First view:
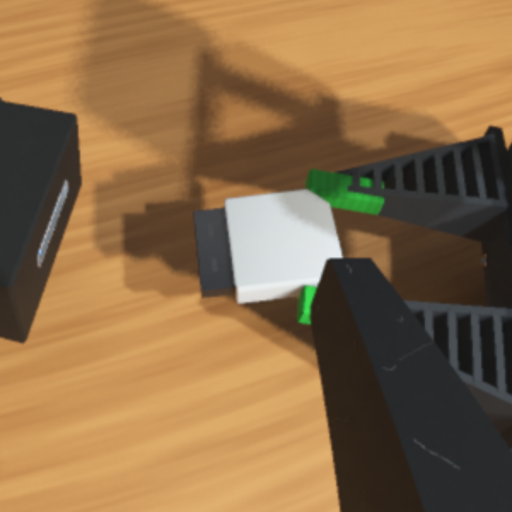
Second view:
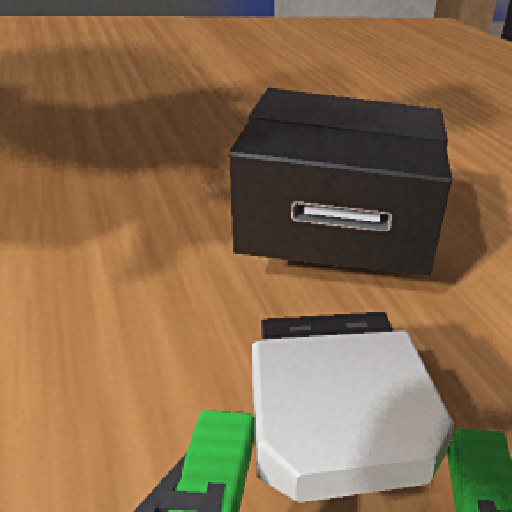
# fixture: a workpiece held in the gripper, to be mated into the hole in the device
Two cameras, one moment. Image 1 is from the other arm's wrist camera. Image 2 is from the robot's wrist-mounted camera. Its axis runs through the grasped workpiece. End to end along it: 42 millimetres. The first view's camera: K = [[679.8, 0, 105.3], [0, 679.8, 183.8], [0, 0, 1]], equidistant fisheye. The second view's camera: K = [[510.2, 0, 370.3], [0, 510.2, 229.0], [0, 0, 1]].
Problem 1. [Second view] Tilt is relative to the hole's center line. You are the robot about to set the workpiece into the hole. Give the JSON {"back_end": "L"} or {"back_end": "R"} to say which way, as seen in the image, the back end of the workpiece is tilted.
{"back_end": "R"}
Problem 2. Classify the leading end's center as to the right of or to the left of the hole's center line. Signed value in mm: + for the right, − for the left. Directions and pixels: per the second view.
0.4
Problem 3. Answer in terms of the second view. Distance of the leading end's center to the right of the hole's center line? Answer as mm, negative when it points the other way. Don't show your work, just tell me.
0.4
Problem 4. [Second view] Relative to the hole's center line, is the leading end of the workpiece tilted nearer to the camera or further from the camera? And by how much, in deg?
11 degrees further
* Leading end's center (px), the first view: [197, 253]
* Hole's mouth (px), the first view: [53, 222]
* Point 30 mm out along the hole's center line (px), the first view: [149, 242]
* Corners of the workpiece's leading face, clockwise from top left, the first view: [192, 210], [194, 219], [201, 299], [200, 290]
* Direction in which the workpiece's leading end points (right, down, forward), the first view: [-0.98, 0.12, 0.14]
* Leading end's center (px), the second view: [324, 324]
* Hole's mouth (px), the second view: [341, 216]
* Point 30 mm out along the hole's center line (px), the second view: [330, 280]
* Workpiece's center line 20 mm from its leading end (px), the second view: [341, 383]
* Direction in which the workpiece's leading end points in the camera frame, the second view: [-0.23, -0.41, 0.88]
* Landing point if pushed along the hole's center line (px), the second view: [342, 219]
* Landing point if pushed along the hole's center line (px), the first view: [53, 223]
